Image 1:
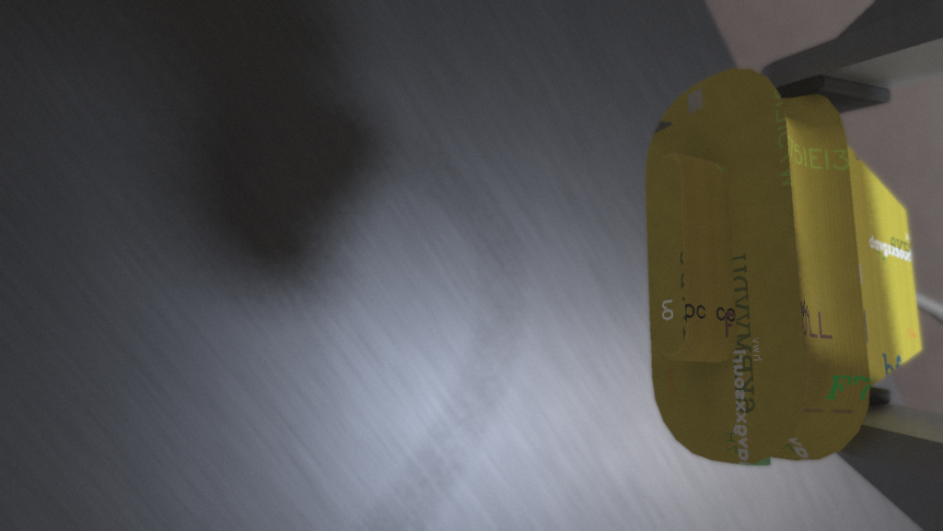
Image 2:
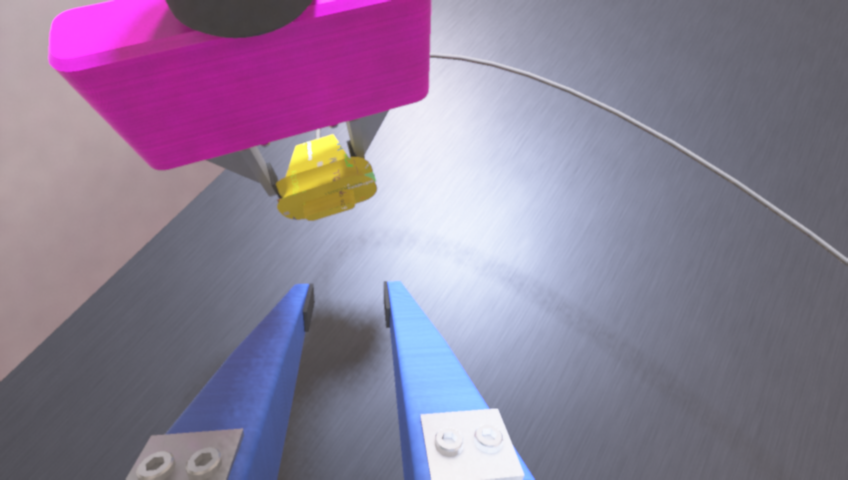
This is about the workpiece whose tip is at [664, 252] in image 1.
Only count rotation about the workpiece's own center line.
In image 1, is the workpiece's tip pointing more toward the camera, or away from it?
toward
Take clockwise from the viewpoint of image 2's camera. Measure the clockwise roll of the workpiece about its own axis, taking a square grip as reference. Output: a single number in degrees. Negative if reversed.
-9.3
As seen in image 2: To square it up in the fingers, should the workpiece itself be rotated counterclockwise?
no
